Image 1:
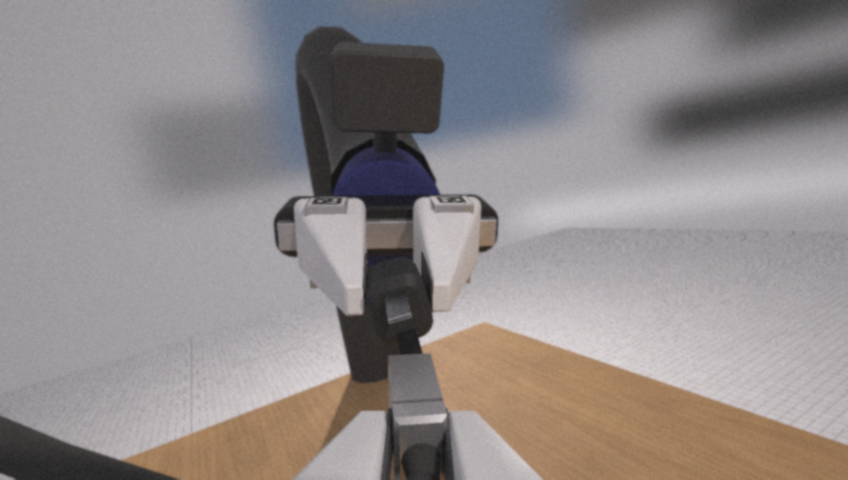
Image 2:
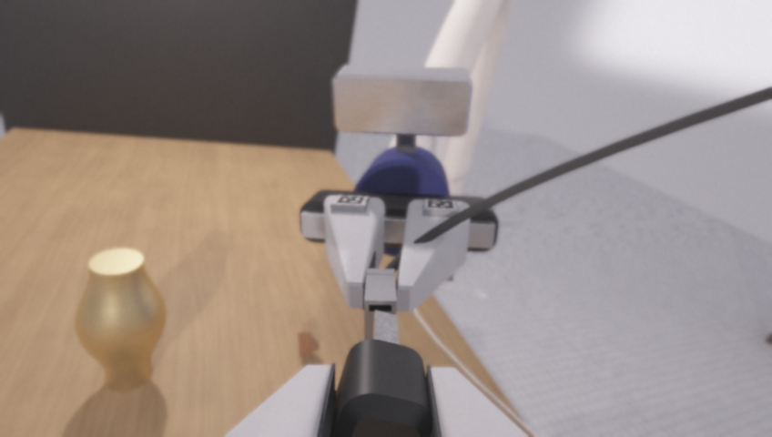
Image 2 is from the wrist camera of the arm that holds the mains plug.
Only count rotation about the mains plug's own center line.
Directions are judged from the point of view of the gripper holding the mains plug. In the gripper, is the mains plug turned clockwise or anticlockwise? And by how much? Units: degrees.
15.1 degrees clockwise

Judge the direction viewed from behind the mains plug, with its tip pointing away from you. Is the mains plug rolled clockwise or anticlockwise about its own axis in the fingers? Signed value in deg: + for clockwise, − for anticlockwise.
+15.1

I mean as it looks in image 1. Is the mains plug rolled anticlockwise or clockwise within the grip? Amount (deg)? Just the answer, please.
15.1 degrees anticlockwise
